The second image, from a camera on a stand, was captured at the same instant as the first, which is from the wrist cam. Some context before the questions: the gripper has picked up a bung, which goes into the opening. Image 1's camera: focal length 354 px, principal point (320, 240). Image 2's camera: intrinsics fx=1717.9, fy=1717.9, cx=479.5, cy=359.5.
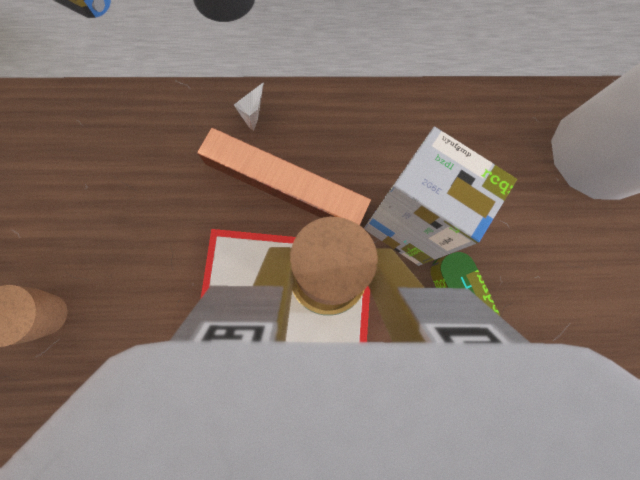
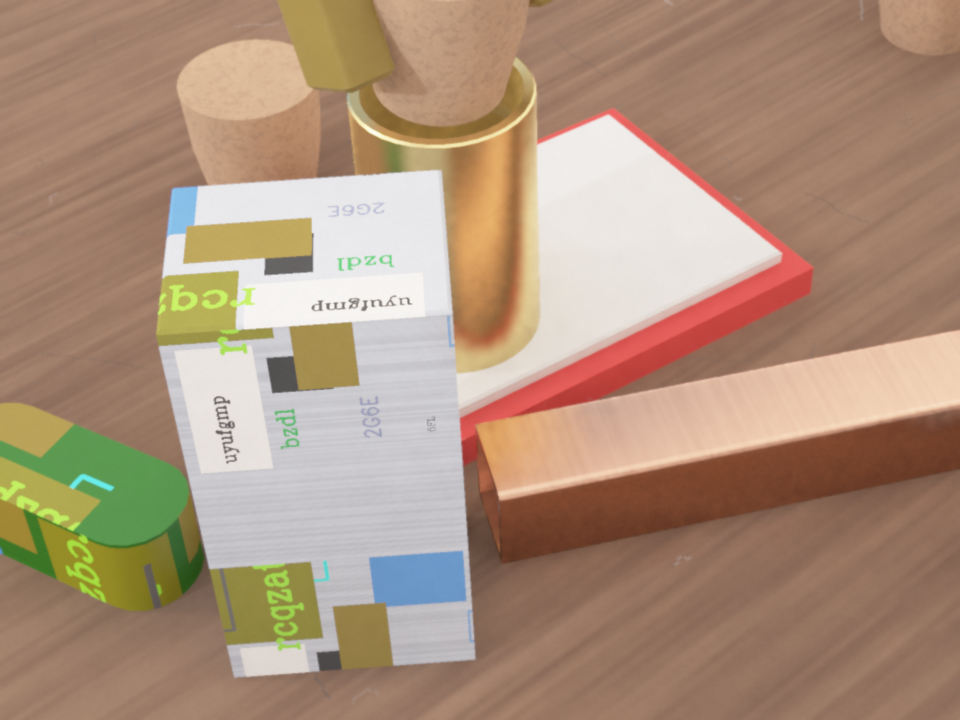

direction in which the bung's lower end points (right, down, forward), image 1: [-0.03, 0.32, 0.95]
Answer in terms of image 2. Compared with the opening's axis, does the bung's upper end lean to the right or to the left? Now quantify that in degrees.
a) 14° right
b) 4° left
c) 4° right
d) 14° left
c
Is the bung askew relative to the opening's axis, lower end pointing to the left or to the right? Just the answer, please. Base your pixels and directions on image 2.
left
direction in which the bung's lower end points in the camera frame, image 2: [-0.05, 0.65, 0.76]
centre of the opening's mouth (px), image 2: (441, 89)
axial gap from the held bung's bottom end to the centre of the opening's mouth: 1.8 mm
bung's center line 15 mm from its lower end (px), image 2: (441, 17)
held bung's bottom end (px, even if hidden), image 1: (329, 276)
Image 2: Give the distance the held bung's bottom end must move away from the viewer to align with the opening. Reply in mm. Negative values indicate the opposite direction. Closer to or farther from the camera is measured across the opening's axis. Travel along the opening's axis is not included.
0.0
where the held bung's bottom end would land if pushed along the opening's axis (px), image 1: (328, 276)
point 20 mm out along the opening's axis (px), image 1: (331, 271)
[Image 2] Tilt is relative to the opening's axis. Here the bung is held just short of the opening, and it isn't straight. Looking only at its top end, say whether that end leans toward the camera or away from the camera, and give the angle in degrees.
Toward the camera, 6°
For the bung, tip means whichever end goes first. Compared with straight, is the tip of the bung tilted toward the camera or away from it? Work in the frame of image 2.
The tip is tilted 6° away from the camera.
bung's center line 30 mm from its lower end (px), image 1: (333, 258)
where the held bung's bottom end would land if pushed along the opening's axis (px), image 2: (439, 89)
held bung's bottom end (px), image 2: (439, 81)
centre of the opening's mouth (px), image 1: (328, 275)
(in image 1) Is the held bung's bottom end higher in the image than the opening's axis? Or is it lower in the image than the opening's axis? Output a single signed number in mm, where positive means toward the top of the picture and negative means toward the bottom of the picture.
-0.2
